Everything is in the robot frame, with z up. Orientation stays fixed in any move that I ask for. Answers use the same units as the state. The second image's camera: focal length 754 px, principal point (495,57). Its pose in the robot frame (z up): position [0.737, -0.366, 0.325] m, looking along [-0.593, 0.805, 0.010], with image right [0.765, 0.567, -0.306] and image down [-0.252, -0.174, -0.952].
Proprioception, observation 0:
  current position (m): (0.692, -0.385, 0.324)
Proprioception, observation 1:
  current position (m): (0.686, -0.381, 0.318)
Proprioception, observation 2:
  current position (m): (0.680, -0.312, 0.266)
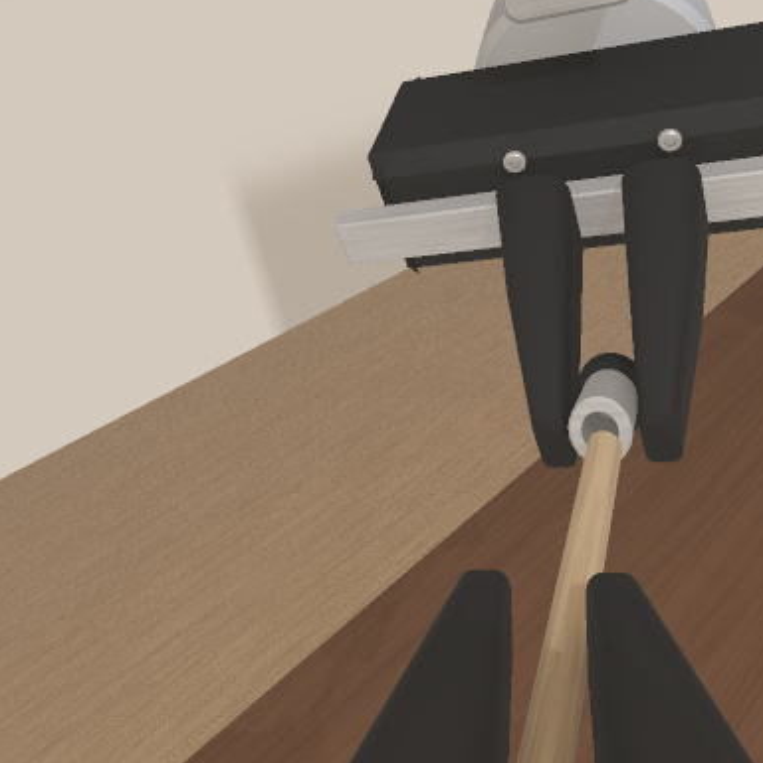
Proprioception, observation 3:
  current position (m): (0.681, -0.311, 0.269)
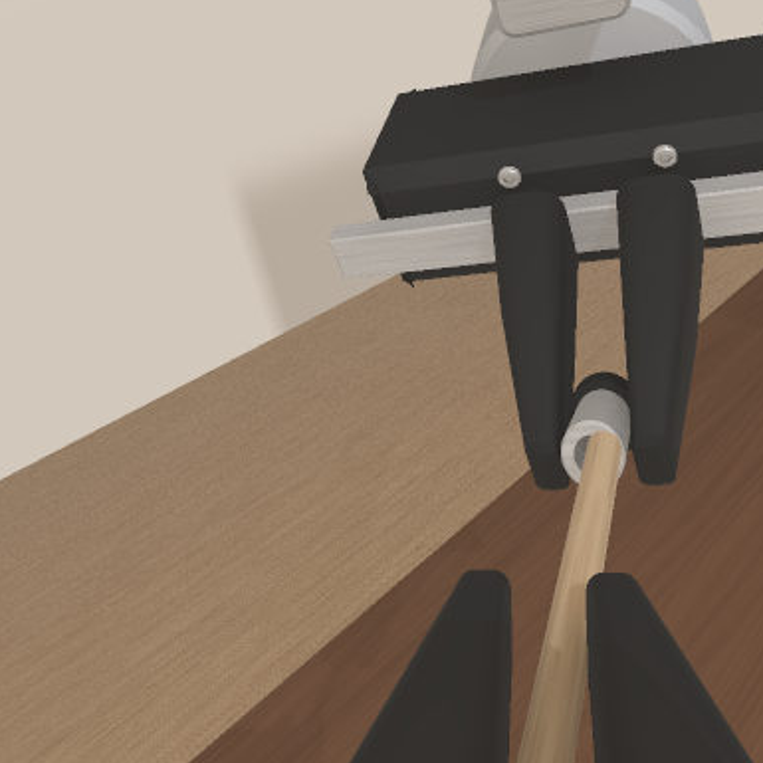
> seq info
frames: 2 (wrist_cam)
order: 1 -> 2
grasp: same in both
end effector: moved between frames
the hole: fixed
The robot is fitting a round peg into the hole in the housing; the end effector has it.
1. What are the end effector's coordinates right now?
(0.681, -0.311, 0.269)
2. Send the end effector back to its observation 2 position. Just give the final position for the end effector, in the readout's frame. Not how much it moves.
(0.680, -0.312, 0.266)
